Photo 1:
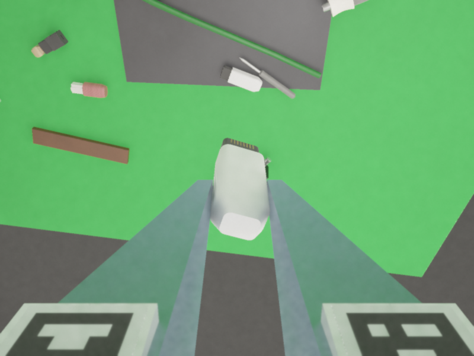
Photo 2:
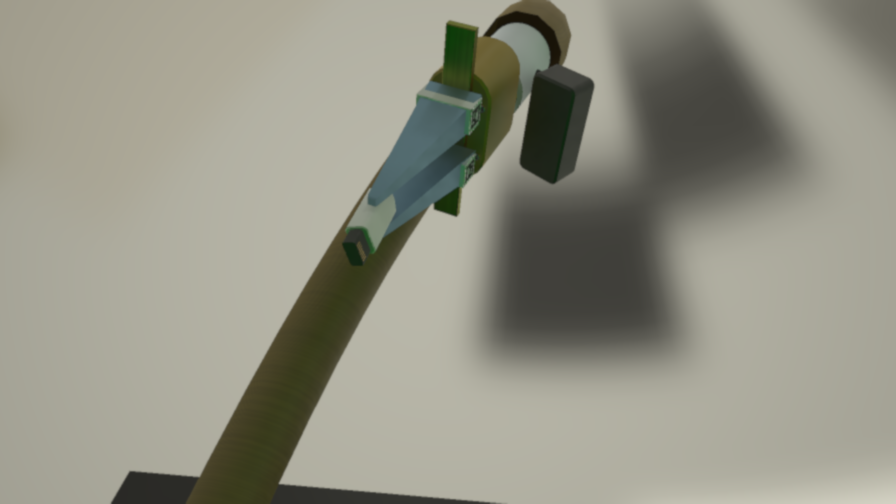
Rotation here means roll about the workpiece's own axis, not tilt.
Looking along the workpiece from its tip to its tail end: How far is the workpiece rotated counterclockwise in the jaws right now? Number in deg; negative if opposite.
+18
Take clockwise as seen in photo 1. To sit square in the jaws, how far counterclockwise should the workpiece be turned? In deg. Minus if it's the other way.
+18
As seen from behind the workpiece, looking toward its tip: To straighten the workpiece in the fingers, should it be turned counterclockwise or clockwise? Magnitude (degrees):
18° counterclockwise
